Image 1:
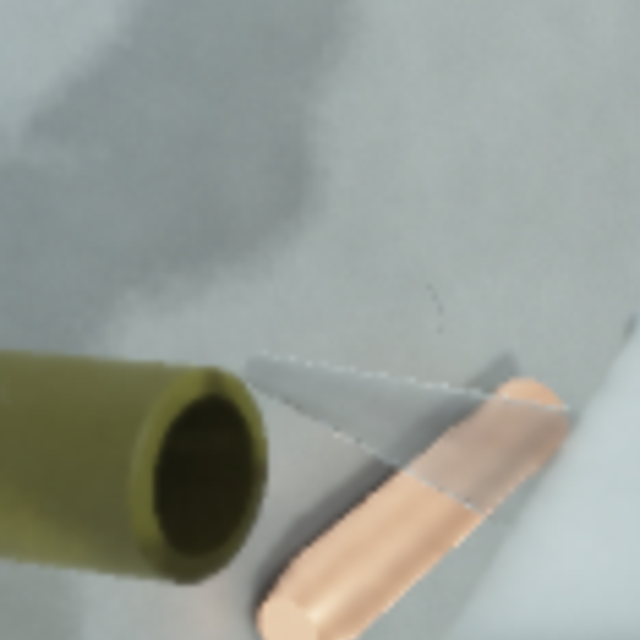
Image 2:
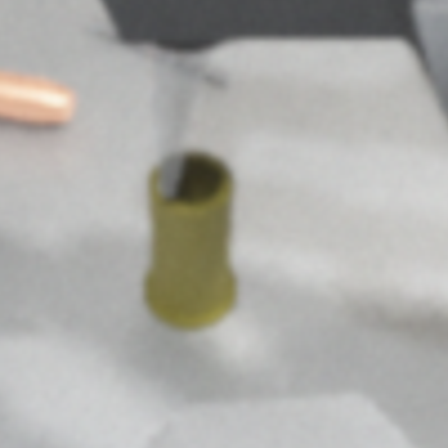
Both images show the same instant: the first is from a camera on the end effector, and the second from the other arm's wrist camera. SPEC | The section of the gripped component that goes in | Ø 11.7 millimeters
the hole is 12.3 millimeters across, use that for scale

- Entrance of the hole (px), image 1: x=205, y=475
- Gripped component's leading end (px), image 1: x=253, y=368
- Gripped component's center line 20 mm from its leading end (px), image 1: x=482, y=450
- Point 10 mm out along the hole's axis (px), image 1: x=313, y=487
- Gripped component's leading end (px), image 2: x=166, y=193
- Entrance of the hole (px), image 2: x=191, y=180
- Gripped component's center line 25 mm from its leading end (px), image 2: x=177, y=73
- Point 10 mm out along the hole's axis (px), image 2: x=191, y=143
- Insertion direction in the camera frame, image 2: [0.01, 0.53, 0.85]
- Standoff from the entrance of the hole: 4.6 mm
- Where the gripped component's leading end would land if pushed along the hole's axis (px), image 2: x=167, y=209
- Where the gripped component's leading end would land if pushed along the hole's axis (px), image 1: x=204, y=364

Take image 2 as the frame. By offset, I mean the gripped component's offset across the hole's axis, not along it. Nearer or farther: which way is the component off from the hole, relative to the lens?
Nearer

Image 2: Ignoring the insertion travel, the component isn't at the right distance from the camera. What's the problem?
It's too close to the camera.

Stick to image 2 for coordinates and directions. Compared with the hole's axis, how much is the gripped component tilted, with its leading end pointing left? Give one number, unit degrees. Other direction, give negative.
5

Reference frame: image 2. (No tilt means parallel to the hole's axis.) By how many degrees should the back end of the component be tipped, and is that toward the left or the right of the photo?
5°, toward the left.

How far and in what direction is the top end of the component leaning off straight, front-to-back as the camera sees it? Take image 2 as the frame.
13° away from the camera

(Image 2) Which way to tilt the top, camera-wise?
Toward the camera.

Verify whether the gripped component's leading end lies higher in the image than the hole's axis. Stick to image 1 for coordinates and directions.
Yes

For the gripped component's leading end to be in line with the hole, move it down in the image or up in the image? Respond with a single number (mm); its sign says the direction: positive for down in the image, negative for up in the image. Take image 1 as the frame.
8.3
